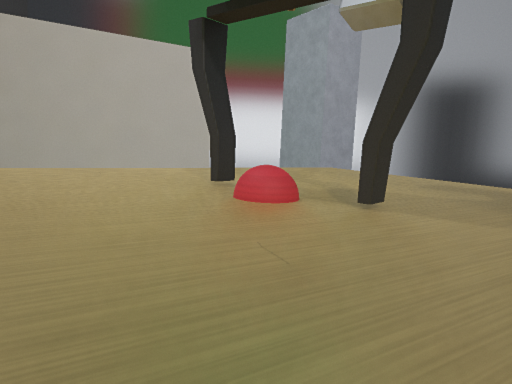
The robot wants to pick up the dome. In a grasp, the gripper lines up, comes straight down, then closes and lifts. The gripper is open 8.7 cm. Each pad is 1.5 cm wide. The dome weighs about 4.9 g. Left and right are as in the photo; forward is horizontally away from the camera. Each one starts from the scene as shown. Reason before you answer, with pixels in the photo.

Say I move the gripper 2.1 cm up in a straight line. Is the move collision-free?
Path of the gripper's tip: [285, 189] to [287, 149]
Height above the table: 0.2 cm to 2.3 cm
Nothing is in the way.
Answer: Yes

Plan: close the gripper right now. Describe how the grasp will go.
Open fingertips: [226, 181] and [364, 201]
Their height above the table: 0.2 cm
Way in: clear.
The fingers overlap it by 0.9 cm from their tips.
They only catch its edge, so the first finger pushes it aside.
Answer: A finger catches its edge, and pushes it aside.

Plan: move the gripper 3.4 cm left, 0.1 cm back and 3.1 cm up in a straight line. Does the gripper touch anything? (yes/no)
Path of the gripper's tip: [285, 189] to [221, 126]
Height above the table: 0.2 cm to 3.3 cm
Nothing is in the way.
Answer: no
